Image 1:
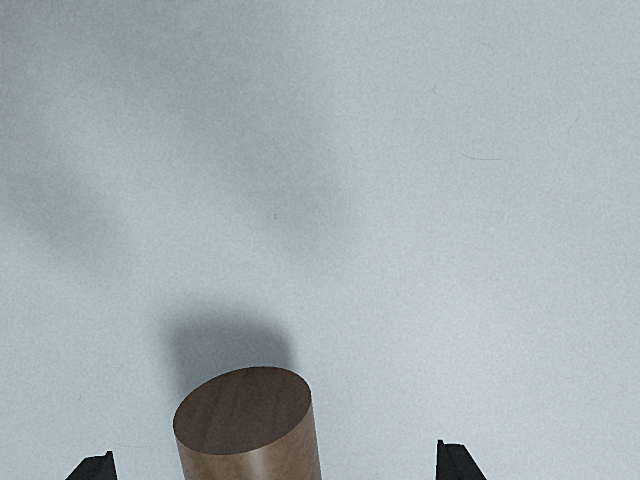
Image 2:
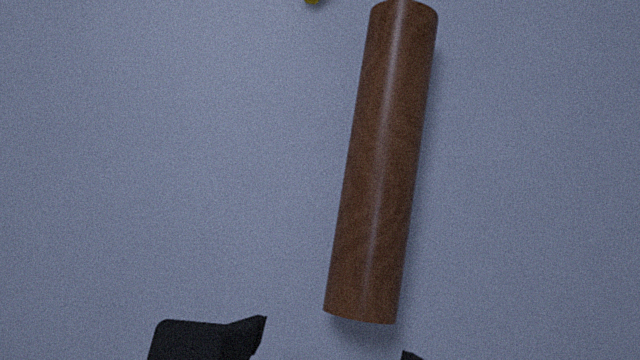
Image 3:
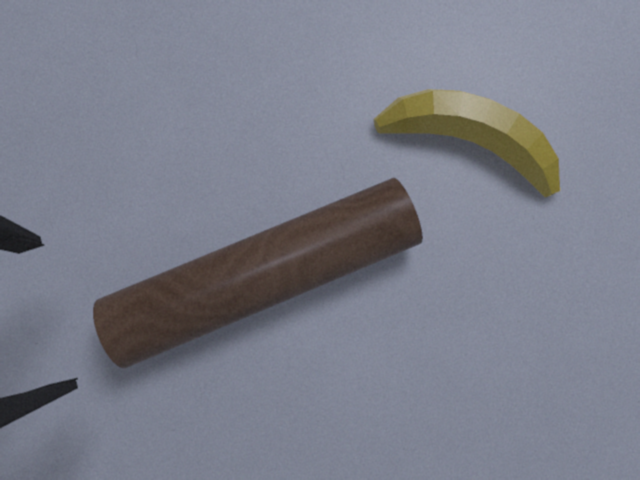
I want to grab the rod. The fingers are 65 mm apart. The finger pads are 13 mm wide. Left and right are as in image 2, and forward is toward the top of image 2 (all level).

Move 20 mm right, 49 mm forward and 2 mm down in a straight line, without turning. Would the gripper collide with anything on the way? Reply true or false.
false
